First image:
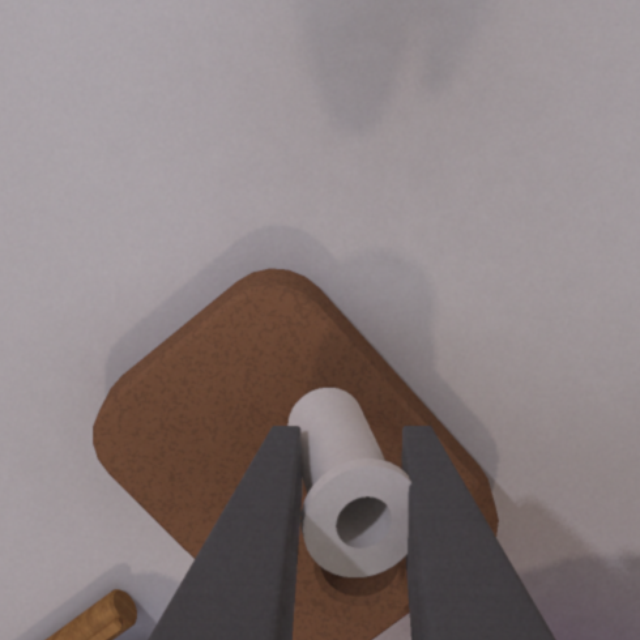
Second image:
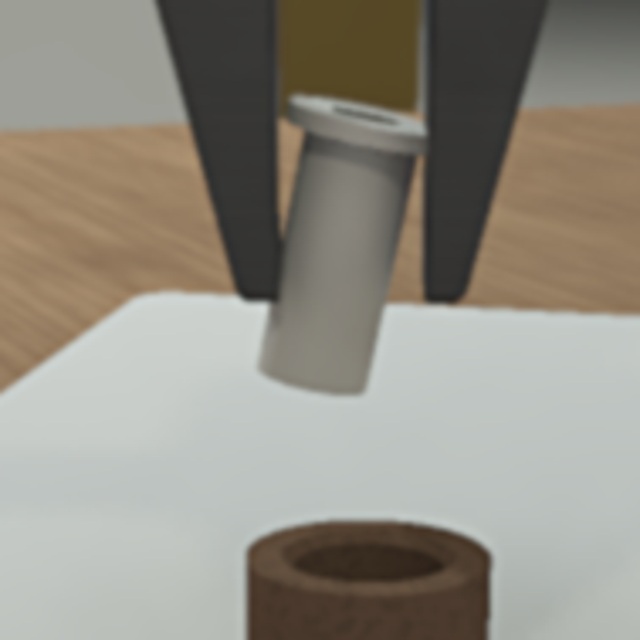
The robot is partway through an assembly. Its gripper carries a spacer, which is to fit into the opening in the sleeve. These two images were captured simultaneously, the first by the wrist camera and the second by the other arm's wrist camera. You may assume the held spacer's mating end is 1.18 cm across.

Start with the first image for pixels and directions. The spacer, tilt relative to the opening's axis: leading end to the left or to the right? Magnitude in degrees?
11 degrees left
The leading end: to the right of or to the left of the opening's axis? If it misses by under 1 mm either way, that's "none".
left
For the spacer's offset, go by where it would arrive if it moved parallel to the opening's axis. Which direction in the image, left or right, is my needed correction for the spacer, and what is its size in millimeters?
Right, 5.6 mm
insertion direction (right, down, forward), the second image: [-0.02, 0.94, 0.33]
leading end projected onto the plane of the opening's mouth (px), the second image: [310, 461]
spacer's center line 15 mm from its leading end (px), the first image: [344, 472]
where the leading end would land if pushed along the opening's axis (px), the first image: [326, 396]
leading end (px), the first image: [325, 422]
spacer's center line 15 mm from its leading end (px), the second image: [341, 238]
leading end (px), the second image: [311, 378]
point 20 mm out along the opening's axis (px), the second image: [372, 342]
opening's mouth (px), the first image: [360, 565]
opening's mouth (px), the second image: [368, 555]
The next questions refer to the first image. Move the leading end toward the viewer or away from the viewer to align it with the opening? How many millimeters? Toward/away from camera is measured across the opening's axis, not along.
31.9 mm away
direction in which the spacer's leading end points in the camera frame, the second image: [-0.21, 0.92, 0.32]
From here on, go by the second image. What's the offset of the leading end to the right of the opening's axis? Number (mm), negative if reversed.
-5.8
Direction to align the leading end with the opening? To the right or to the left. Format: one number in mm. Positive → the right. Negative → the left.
+5.8
